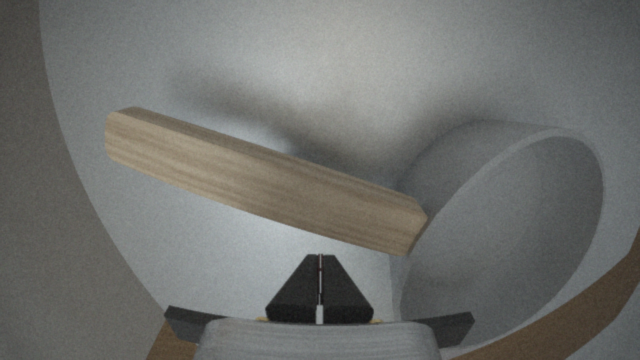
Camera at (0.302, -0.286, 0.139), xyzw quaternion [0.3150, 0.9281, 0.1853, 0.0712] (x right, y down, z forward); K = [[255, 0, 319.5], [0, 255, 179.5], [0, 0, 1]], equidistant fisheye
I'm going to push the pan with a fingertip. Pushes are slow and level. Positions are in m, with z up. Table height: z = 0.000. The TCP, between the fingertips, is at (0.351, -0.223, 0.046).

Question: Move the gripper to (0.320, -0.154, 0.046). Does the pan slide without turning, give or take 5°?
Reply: No

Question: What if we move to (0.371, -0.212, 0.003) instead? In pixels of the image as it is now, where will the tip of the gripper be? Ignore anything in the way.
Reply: (308, 241)

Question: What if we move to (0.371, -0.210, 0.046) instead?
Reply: (306, 291)

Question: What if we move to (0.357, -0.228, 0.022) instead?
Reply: (307, 230)
